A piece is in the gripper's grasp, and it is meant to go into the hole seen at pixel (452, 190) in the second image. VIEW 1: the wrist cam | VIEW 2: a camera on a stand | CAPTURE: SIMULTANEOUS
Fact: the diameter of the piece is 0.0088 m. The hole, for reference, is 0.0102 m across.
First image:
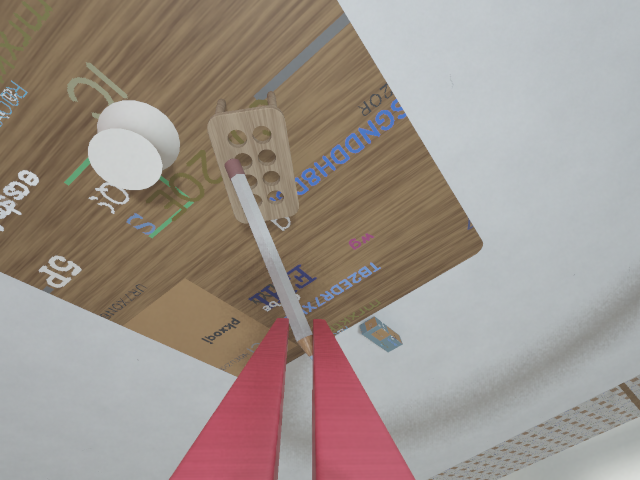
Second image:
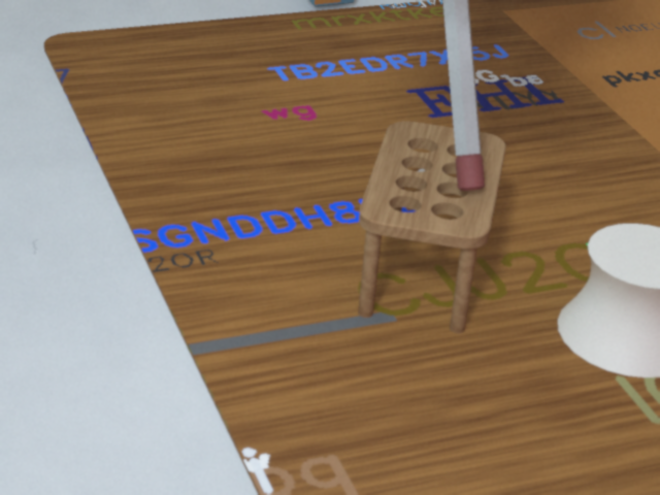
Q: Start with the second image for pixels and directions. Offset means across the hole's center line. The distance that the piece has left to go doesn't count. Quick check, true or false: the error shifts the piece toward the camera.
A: True
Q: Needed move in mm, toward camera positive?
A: -2 mm
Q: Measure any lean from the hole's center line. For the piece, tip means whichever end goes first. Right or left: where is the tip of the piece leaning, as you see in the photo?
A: right
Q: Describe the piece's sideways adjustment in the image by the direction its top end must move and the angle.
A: Right, 13°
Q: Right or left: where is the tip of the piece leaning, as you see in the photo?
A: right
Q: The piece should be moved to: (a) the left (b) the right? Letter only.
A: a
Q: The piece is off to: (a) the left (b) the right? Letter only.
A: b
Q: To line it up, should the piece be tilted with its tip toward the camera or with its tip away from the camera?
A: Tilt it 28° with its tip away from the camera.
